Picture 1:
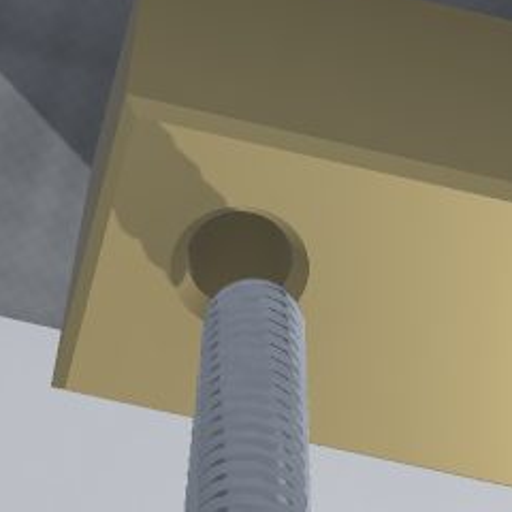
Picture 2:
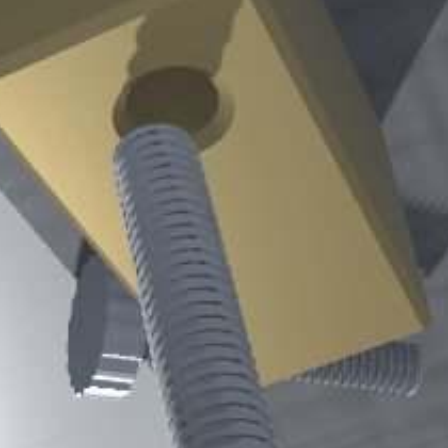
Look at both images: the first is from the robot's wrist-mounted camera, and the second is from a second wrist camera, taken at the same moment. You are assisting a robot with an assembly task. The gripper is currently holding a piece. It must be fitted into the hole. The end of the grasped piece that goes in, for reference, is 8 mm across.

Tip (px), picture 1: [254, 323]
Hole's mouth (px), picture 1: [239, 268]
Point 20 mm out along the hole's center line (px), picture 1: [241, 464]
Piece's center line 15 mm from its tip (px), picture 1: [249, 452]
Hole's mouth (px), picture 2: [173, 113]
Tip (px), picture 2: [155, 156]
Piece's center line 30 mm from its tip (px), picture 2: [214, 411]
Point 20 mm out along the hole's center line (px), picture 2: [200, 288]
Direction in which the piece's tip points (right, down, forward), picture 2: [-0.19, -0.78, 0.60]
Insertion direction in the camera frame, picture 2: [-0.14, -0.84, 0.53]
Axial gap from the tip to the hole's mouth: 2 mm
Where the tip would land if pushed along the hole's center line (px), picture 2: [153, 140]
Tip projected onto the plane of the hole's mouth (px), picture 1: [253, 306]

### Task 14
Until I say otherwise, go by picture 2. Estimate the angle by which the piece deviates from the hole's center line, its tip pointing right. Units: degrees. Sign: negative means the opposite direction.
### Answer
-3.6

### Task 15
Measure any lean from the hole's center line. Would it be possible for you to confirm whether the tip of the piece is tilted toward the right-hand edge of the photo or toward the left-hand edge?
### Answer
It is tilted toward the left-hand edge.

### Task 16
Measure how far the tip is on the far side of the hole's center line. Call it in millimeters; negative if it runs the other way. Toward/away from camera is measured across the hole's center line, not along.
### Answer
+3

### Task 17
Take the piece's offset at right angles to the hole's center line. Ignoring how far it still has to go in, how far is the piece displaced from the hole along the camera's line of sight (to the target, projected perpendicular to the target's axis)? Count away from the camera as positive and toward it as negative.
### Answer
+3 mm

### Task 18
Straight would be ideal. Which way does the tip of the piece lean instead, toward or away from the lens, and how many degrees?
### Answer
Away from the lens, 4.9°

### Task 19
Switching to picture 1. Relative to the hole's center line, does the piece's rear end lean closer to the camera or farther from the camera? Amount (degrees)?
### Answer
Closer, 5.8 deg

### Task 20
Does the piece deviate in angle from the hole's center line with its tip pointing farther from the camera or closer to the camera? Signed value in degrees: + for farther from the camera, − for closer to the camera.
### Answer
+5.8
